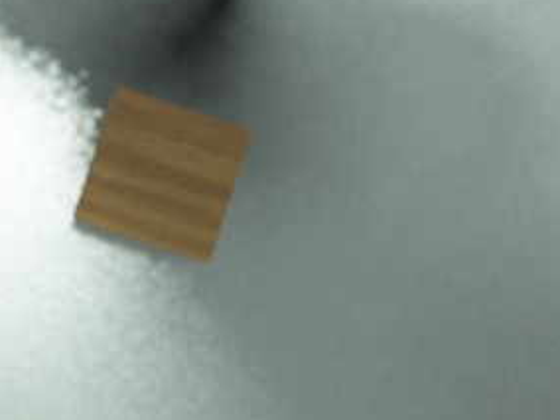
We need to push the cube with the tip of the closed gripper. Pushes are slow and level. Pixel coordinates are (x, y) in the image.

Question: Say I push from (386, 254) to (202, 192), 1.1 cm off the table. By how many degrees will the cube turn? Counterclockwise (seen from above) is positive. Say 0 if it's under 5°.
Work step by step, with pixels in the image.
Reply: In the image, it goes mostly left.
The center of mass is at (157, 176).
The push's line passes through the center of mass.
Pushing left, through the center of mass, slides it with almost no turn.
Answer: 0
